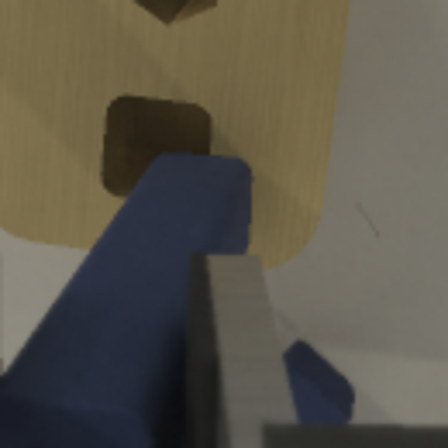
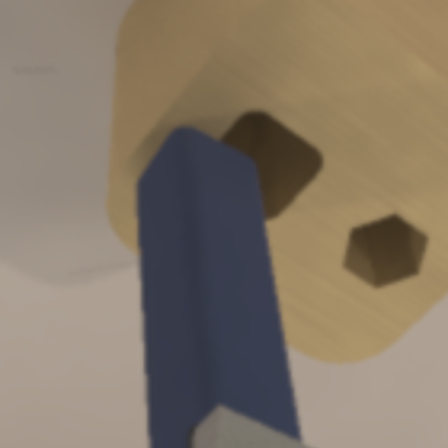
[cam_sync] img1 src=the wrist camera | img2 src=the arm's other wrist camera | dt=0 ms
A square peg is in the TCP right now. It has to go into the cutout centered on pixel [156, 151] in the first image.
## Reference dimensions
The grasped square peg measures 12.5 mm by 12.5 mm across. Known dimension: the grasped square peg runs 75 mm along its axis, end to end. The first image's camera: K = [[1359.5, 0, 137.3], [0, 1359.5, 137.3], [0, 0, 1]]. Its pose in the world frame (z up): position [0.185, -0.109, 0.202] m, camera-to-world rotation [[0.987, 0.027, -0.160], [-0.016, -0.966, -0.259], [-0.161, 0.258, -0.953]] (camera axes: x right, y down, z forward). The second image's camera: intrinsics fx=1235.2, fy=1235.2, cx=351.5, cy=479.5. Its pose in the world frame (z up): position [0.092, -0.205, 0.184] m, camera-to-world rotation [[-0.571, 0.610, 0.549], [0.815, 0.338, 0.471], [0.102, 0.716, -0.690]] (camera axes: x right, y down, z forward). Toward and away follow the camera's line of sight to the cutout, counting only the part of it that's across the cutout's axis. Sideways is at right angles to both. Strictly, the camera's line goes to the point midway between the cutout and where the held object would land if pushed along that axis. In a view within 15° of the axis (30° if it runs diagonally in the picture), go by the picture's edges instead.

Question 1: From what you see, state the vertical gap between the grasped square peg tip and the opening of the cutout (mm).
0.5
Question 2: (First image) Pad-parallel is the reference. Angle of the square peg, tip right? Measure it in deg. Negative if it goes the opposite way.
10
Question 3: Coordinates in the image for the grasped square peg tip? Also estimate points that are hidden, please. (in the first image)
(200, 204)
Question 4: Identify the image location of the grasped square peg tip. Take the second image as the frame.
(195, 178)
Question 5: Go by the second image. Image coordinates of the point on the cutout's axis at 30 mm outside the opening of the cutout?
(274, 313)
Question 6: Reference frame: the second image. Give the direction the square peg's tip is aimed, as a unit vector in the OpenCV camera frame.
[-0.15, -0.73, 0.67]
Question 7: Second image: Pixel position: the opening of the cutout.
(260, 167)
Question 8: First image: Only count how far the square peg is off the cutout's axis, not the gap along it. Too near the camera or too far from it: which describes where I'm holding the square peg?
Too far from it.
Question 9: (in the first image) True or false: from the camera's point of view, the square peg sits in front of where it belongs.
False
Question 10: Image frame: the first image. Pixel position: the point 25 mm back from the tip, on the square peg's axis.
(169, 266)
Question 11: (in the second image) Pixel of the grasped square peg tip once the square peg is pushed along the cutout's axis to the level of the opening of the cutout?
(195, 176)
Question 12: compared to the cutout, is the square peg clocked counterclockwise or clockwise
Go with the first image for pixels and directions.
counterclockwise
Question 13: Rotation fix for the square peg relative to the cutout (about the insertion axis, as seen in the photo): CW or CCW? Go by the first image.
CW
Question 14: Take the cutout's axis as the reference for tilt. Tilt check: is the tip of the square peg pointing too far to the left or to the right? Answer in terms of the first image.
right
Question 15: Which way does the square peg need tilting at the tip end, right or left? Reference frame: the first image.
Left
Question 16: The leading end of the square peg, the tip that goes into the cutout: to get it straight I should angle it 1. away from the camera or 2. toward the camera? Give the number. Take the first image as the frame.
2
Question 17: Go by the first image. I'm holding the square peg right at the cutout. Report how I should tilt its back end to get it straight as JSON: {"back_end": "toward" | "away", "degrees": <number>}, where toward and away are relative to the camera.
{"back_end": "away", "degrees": 2}
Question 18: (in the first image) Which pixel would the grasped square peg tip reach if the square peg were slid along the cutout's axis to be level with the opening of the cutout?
(200, 202)
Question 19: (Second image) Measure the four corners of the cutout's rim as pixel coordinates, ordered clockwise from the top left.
(251, 101), (332, 159), (269, 227), (188, 175)
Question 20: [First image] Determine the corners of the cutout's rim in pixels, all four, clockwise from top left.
(107, 92), (215, 106), (203, 209), (98, 194)
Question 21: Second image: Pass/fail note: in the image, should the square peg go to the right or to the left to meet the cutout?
To the right
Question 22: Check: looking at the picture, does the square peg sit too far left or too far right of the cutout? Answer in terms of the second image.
Too far left
